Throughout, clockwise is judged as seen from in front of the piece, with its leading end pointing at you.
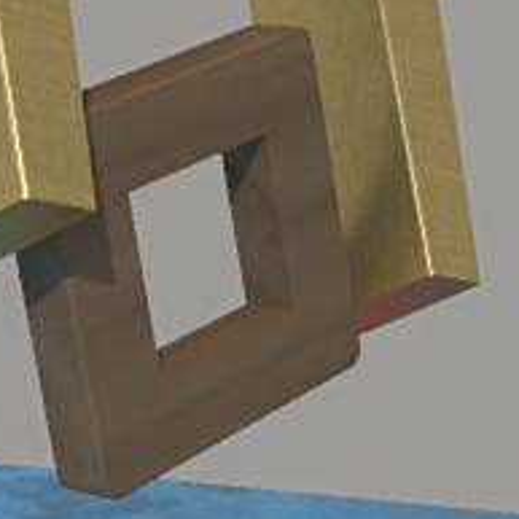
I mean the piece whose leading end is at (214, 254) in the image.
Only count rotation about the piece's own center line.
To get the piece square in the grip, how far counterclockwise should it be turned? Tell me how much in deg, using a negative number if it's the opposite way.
-27
